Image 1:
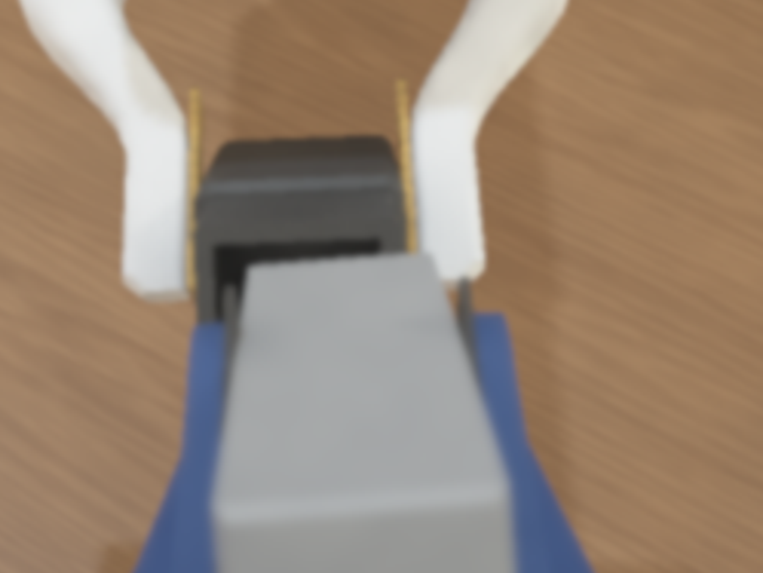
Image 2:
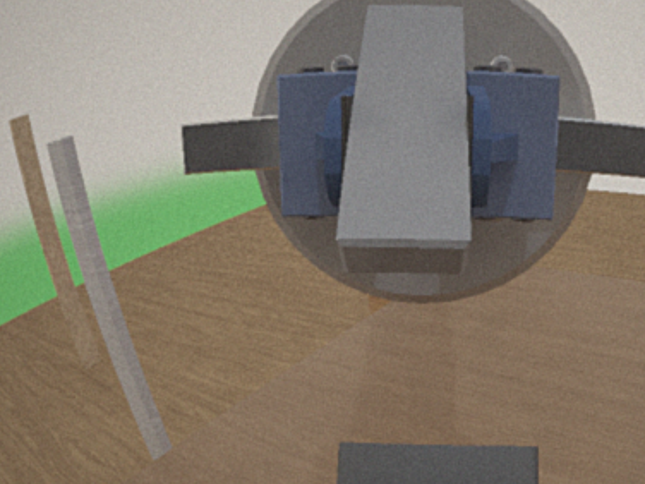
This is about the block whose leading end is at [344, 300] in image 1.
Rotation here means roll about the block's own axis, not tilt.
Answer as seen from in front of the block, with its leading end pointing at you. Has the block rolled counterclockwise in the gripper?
no
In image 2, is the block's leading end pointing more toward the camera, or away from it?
toward
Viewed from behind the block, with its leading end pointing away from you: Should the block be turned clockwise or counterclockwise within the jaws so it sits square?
clockwise
